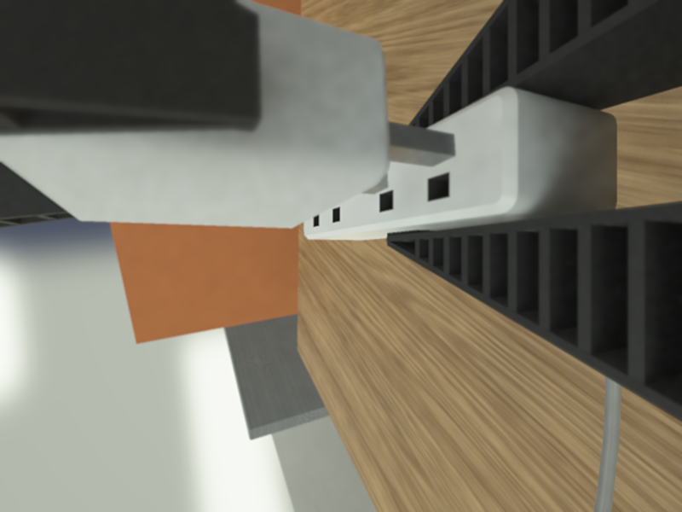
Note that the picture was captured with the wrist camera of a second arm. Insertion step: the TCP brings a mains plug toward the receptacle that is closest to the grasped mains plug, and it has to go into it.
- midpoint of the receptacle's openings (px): (409, 195)
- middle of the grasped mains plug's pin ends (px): (409, 169)
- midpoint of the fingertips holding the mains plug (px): (230, 144)
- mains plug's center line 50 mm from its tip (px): (140, 134)
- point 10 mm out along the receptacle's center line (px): (373, 192)
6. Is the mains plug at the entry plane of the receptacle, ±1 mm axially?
no
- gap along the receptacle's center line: 6.3 mm
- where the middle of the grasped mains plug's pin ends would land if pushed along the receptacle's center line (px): (433, 172)
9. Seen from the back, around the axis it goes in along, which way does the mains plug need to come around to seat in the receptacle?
Clockwise
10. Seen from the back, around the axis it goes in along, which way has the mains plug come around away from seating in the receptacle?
Counterclockwise
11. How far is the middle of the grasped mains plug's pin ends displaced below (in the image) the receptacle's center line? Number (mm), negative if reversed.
-5.7
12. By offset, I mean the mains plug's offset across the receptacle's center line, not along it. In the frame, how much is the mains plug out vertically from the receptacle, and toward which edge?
5.7 mm, toward the top edge
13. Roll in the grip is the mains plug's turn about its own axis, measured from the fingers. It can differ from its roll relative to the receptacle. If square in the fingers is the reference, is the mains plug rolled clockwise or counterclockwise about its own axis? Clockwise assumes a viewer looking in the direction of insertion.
counterclockwise
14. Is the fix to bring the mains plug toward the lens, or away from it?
Away from the lens, 8.3 mm.
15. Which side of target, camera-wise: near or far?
Near.
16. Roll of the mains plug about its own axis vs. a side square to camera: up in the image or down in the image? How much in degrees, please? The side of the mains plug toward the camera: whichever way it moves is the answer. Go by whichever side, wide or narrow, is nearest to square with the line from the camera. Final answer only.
up, 21.3°
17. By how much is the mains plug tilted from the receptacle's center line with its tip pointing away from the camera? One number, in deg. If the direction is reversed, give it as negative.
2.1
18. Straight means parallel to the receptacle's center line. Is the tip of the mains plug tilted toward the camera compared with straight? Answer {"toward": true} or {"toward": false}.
{"toward": false}
